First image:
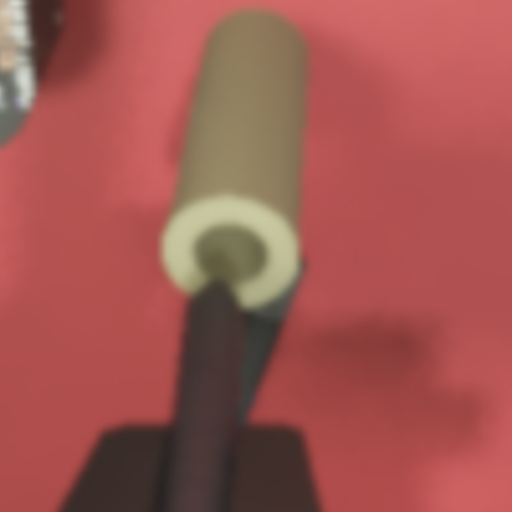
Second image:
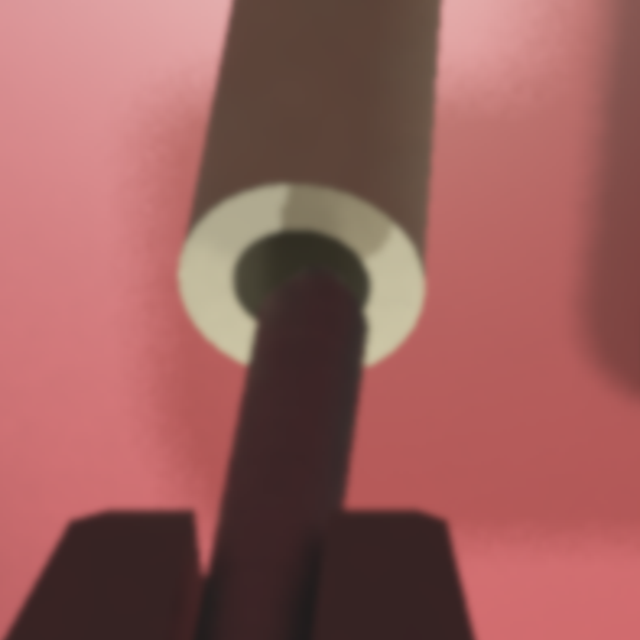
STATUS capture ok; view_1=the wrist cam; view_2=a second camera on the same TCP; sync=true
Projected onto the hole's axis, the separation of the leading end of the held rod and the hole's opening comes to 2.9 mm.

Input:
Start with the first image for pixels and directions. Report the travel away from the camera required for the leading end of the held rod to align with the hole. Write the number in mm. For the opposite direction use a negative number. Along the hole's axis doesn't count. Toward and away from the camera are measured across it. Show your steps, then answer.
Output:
The first image: tip at (216, 288), hole at (230, 254)
The second image: tip at (319, 284), hole at (301, 284)
Let g be the gap along the axis, d the offset away from the first image's camera, and s the offset to the right in the first image
s ≈ -1.0 mm
In the first image it looks 3.7 mm out along the axis: 0.59 g + 0.81 d + 0.01 s = 3.7
In the second image it looks -0.1 mm out along the axis: 0.62 g - 0.78 d - 0.01 s = -0.1
Solving: g = 2.9 mm, d = 2.5 mm
So: -2.5
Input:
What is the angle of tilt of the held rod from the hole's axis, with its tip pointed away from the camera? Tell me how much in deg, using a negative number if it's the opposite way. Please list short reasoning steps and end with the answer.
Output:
If it were straight, the held rod would be seen about 38° from end-on
It's seen about 38° from end-on
Its rear end leans 38 - 38 = 0°
So: 0
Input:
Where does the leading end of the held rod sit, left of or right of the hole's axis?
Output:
left
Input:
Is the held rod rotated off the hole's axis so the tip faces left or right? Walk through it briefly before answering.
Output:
Tip at (216, 288)
20 mm back along its center line: (203, 423)
If it were straight, that would be at (197, 421)
The difference has a component of 6.3 px right
At about 11.05 px/mm, that's 6.3 / 11.05 = 0.6 mm
Its rear end leans asin(0.6 / 20) = 2° that way, so its tip points left
So: left
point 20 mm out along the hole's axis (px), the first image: (213, 382)
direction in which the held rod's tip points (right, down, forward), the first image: [-0.03, -0.66, 0.75]
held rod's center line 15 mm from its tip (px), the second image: (289, 463)
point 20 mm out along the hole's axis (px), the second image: (270, 527)
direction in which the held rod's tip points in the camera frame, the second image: [0.03, -0.64, 0.77]
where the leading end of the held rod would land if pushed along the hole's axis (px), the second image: (323, 253)
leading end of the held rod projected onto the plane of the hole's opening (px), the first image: (218, 272)
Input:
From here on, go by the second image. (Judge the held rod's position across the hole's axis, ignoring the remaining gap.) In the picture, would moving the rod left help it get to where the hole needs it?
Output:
Yes
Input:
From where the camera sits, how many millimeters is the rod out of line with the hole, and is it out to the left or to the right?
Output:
1.0 mm, to the right
